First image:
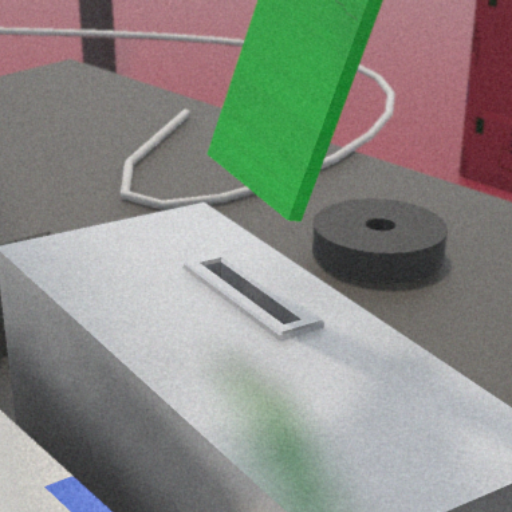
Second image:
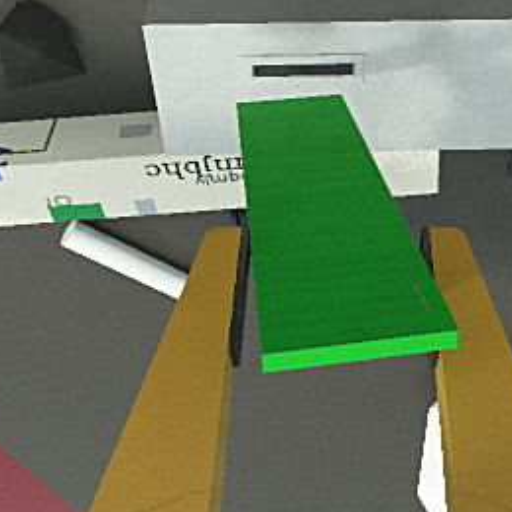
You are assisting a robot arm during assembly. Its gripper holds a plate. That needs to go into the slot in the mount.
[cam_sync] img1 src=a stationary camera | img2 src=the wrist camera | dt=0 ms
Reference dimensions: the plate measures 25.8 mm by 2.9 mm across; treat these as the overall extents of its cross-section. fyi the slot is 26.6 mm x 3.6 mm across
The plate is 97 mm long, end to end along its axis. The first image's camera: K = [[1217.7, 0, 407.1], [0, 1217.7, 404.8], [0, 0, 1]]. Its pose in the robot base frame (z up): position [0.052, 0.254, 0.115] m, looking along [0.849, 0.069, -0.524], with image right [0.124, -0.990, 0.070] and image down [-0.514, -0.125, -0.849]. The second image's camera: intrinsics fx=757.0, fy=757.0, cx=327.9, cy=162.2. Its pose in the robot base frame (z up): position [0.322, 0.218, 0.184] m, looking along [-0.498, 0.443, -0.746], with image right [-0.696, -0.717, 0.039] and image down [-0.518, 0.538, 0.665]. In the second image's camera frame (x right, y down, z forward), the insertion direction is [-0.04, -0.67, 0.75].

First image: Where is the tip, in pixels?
[252, 187]

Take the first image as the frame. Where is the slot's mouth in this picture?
[251, 289]

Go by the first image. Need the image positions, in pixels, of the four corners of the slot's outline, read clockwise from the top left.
[203, 263], [220, 258], [302, 317], [284, 322]

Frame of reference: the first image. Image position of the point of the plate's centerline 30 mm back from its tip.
[311, 17]

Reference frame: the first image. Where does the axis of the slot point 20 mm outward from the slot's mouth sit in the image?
[251, 181]

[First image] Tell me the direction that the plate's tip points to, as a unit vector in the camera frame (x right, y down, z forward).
[-0.37, 0.84, 0.40]

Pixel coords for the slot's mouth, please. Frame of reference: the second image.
[303, 71]

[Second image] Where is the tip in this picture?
[289, 103]

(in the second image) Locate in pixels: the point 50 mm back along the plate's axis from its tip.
[315, 193]

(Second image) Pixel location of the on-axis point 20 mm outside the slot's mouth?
[304, 118]

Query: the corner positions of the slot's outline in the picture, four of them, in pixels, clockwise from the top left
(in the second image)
[252, 66], [354, 65], [353, 76], [253, 78]

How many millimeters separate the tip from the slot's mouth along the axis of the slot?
17 mm

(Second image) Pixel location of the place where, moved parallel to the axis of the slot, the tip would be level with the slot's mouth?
[289, 64]

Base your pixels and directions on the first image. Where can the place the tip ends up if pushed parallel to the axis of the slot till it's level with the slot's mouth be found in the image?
[252, 278]

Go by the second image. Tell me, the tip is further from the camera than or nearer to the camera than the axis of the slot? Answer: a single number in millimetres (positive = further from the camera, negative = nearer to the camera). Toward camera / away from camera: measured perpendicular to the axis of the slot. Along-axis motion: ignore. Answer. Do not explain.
-2

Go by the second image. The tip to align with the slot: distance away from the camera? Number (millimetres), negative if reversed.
2

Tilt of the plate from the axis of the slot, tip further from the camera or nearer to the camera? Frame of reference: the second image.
further

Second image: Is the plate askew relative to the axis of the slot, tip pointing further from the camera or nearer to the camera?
further

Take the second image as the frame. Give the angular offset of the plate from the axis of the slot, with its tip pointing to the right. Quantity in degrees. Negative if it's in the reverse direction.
-5.8

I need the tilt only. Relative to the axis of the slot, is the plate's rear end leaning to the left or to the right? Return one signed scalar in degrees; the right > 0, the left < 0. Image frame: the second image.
5.8

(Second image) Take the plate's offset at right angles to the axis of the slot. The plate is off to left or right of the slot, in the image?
Left

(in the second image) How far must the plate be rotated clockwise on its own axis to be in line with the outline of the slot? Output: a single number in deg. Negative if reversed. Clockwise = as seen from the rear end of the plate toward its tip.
1.0

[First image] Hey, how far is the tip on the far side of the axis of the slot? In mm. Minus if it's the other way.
4

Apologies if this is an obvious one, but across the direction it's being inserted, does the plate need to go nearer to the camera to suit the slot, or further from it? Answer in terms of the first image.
nearer
